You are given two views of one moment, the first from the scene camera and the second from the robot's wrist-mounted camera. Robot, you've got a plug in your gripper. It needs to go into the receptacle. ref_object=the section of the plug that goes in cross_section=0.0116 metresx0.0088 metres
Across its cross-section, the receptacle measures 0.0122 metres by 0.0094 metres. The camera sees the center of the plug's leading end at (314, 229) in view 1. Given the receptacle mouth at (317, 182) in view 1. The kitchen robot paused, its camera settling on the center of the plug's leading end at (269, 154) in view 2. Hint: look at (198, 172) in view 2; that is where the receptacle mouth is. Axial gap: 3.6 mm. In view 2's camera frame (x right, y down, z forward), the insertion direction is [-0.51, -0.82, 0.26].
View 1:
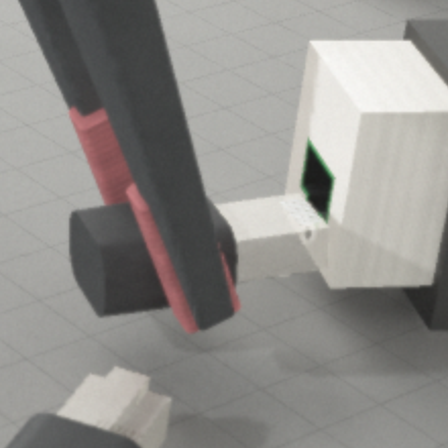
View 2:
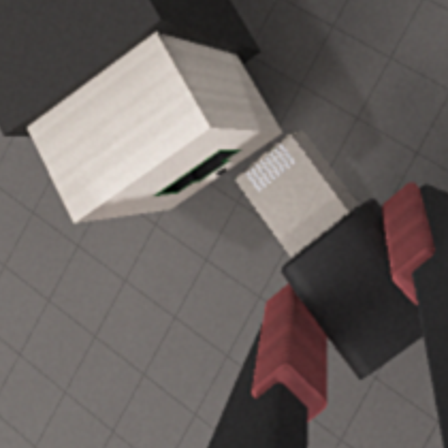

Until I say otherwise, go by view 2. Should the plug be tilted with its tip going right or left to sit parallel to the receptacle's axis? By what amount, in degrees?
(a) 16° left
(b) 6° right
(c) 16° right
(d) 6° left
b

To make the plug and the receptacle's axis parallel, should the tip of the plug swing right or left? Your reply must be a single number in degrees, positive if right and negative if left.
6

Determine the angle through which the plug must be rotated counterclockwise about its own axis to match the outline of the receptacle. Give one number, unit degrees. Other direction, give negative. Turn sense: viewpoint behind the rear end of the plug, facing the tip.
-2

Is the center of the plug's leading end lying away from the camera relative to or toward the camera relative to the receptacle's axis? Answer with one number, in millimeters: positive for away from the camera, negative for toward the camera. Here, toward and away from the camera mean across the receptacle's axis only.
-2.0

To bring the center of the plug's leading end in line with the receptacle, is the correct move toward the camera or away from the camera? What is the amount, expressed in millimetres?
2.0 mm away

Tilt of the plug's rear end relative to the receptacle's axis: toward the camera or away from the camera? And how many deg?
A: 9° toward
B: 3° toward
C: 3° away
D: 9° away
C

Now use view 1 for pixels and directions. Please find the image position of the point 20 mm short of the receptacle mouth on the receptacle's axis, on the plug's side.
(189, 184)

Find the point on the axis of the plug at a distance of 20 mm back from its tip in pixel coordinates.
(184, 248)

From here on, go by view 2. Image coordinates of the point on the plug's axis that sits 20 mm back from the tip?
(346, 258)

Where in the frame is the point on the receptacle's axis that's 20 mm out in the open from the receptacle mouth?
(260, 284)

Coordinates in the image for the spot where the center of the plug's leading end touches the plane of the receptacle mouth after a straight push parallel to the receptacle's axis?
(257, 134)

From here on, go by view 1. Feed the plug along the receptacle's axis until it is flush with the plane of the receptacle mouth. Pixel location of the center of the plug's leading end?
(338, 229)
